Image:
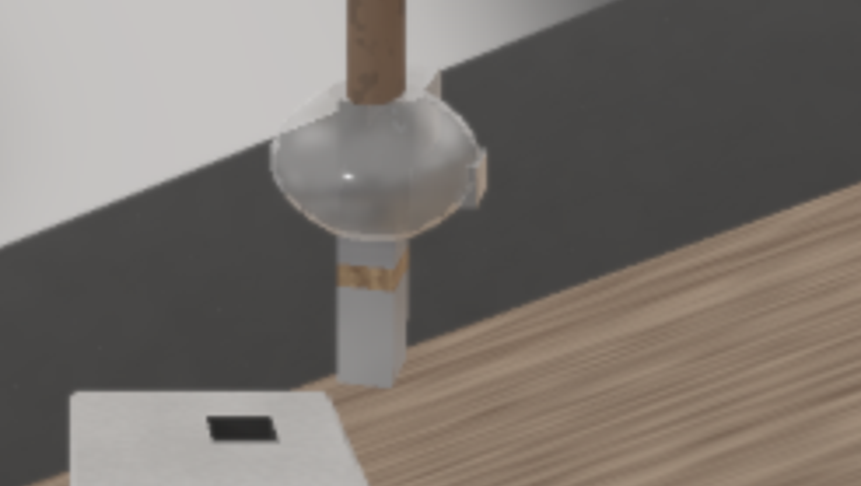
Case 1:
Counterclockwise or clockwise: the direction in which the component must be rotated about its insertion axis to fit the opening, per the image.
counterclockwise
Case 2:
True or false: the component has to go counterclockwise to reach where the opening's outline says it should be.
True.
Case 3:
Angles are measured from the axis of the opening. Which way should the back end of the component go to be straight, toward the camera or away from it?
Away from the camera, by 7°.
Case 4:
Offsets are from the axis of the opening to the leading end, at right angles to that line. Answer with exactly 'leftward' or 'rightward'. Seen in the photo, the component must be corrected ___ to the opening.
leftward
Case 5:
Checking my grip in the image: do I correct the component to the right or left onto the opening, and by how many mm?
Left, 9 mm
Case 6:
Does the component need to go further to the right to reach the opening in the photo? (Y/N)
N
